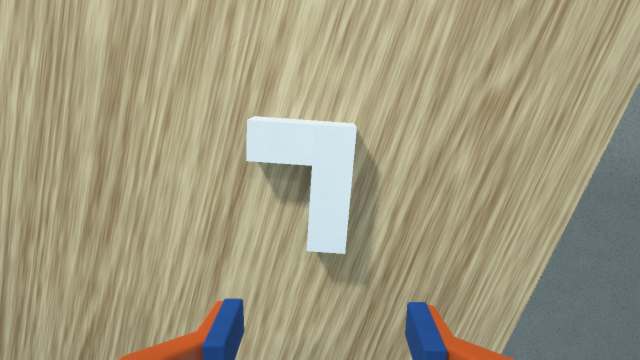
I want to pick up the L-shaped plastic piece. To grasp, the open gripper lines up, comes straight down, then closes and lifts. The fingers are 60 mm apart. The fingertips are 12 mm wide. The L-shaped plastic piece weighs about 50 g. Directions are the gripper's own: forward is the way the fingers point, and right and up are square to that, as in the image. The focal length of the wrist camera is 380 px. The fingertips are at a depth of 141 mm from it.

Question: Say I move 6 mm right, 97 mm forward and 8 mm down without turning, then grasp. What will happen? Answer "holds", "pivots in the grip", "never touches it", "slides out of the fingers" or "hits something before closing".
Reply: holds

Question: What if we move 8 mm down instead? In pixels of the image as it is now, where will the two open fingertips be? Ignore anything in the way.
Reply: [244, 333] and [404, 336]

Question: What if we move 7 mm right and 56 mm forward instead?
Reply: [281, 250] and [398, 252]

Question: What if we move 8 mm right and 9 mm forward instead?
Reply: [269, 302] and [421, 305]
